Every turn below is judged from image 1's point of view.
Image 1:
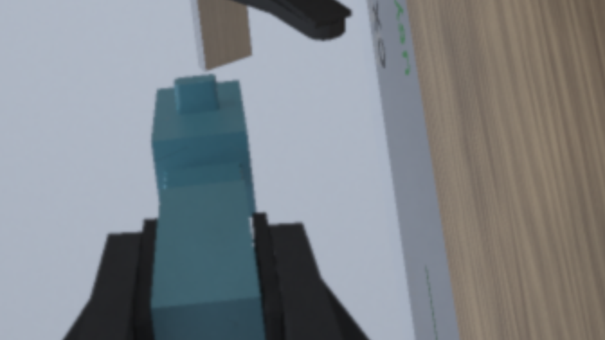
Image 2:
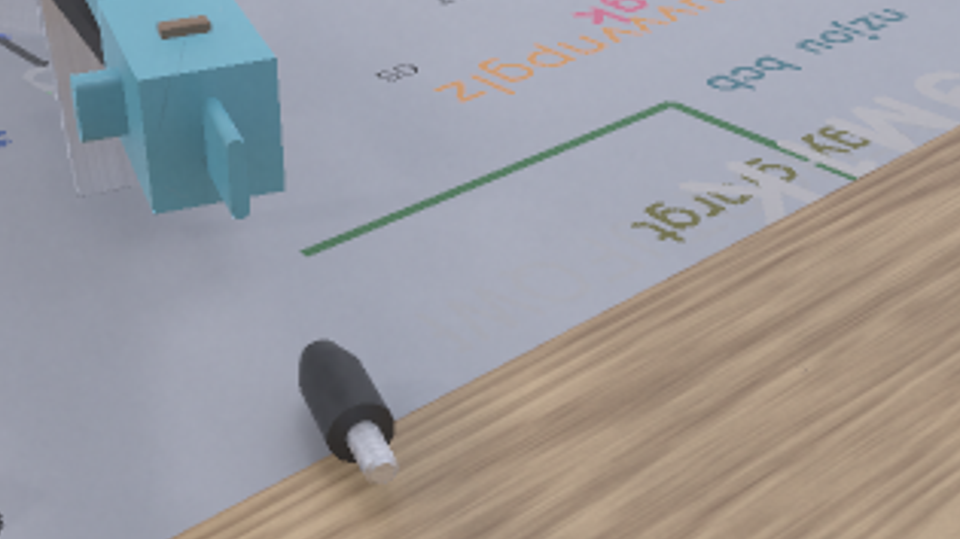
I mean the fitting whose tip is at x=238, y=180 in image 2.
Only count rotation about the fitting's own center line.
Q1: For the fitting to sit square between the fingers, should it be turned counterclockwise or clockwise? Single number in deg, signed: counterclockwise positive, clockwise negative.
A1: -3

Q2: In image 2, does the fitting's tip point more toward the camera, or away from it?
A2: Toward
